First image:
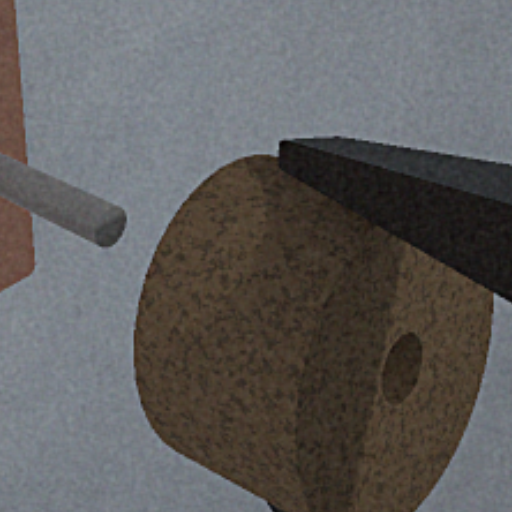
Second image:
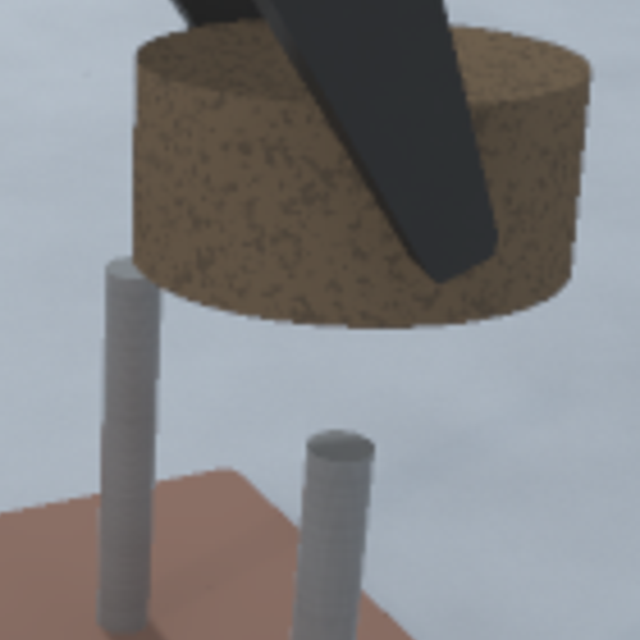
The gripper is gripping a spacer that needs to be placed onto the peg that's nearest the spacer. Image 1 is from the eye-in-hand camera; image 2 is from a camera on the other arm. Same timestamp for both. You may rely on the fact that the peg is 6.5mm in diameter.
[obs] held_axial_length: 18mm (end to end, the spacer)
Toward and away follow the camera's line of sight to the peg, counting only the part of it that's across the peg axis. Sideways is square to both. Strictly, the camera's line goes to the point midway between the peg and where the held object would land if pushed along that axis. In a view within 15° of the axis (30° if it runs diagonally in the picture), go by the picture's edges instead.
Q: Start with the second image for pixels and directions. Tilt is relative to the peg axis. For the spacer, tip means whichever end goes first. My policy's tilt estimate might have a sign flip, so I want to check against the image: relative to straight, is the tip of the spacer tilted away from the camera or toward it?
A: The tip is tilted toward the camera.

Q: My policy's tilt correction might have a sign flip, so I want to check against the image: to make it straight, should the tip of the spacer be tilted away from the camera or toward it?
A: The tip should be tilted away from the camera.

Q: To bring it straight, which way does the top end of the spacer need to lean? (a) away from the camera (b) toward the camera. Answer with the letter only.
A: b

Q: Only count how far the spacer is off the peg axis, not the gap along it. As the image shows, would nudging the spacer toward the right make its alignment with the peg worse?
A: No

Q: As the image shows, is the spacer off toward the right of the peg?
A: No

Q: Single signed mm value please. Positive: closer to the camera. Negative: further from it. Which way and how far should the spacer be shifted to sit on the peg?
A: -2.1

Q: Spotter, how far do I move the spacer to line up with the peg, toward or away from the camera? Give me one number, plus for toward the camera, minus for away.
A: -2.1 mm

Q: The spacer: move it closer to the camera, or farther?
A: Farther

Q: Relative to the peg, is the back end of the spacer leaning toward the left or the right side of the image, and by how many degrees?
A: Toward the left side, 2 degrees
